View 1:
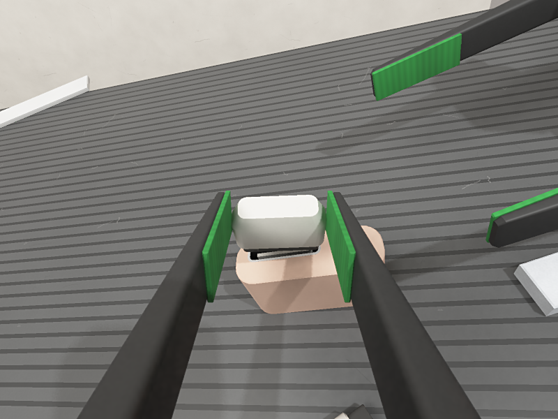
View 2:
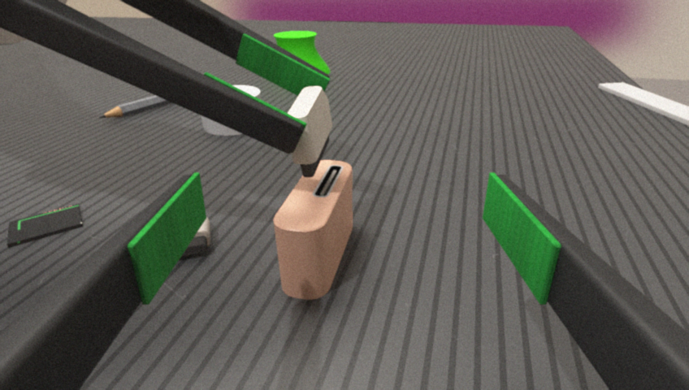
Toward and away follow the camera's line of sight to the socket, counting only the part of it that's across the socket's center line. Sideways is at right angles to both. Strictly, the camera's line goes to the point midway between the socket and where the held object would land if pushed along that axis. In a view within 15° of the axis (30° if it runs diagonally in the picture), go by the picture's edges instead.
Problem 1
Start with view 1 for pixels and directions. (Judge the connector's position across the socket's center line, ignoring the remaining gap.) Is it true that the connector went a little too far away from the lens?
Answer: No
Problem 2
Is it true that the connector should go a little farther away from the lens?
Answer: Yes
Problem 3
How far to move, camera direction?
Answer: 4.6 mm away from the camera.
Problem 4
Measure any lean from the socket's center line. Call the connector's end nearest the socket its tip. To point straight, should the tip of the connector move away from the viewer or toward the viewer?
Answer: toward
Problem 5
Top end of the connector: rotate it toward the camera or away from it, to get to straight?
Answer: Away
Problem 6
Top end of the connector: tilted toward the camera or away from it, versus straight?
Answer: Toward
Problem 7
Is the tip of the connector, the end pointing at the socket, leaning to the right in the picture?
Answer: No
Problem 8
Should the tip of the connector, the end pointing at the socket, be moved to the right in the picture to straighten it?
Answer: Yes
